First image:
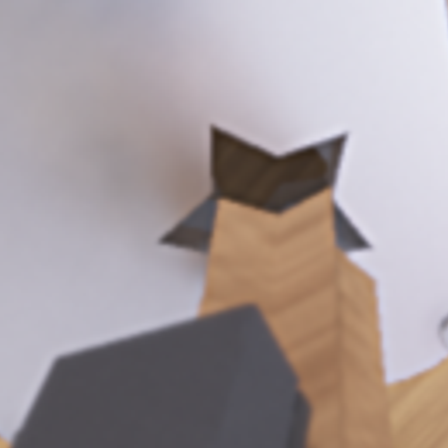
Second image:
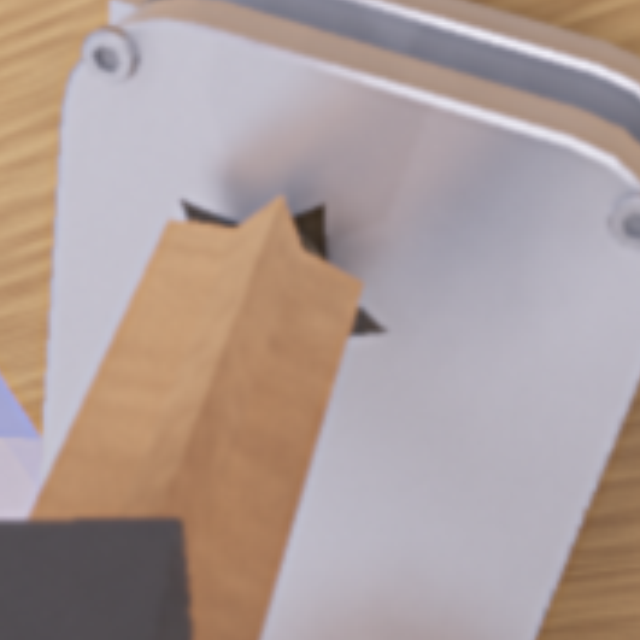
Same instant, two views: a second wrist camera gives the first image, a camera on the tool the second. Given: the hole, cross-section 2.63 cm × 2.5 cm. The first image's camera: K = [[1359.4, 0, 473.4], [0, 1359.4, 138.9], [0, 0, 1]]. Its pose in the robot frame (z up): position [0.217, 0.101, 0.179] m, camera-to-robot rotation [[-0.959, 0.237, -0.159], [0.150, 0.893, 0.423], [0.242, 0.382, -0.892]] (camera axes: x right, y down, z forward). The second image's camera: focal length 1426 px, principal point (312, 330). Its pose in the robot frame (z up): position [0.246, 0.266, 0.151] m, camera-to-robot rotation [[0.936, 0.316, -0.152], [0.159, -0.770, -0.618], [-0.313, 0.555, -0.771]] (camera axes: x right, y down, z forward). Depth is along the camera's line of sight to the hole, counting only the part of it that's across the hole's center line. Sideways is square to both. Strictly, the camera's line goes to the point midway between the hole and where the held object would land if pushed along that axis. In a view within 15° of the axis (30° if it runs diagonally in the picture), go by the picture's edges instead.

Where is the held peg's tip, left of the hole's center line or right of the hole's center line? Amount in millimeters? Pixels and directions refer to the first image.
Right, 0.3 mm

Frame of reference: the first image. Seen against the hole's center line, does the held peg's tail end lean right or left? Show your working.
Tip at (285, 259)
10 mm back along its center line: (283, 296)
If it were straight, that would be at (295, 300)
The difference has a component of 11.0 px left
At about 9.05 px/mm, that's 11.0 / 9.05 = 1.2 mm
Its tail end leans asin(1.2 / 10) = 7° that way, so its tip points right
Final answer: Left

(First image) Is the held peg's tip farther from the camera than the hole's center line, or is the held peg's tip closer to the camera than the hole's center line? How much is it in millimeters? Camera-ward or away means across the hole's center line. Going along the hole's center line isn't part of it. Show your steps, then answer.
The first image: tip at (285, 259), hole at (271, 213)
The second image: tip at (261, 268), hole at (267, 291)
Let g be the gap along the axis, d the offset away from the first image's camera, and s the offset to the right in the first image
s ≈ 0.3 mm
In the first image it looks 5.7 mm out along the axis: 0.44 g + 0.9 d = 5.7
In the second image it looks -1.8 mm out along the axis: 0.63 g - 0.74 d + 0.24 s = -1.8
Solving: g = 2.8 mm, d = 4.9 mm
Final answer: Farther, 4.9 mm

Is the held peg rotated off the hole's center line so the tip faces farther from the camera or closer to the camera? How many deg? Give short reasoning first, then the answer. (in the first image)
Tip at (285, 259)
10 mm back along its center line: (283, 296)
If it were straight, that would be at (295, 300)
The difference has a component of 7.0 px closer to the camera
At about 7.76 px/mm, that's 7.0 / 7.76 = 0.9 mm
Its tail end leans asin(0.9 / 10) = 5° that way, so its tip points farther from the camera
Final answer: Farther, 5°

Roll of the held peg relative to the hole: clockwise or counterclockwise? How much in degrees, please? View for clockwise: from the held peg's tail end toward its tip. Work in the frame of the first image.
Counterclockwise, 12°

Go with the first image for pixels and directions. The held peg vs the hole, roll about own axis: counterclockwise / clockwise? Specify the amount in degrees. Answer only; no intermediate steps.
Counterclockwise, 12°
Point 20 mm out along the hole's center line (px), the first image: (291, 295)
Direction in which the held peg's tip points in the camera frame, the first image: [-0.11, -0.33, 0.94]
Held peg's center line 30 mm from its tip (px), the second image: (182, 479)
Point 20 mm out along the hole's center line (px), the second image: (197, 402)
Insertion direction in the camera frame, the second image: [0.31, -0.55, 0.77]
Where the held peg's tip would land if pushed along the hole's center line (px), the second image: (271, 254)
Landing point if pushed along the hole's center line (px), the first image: (282, 248)
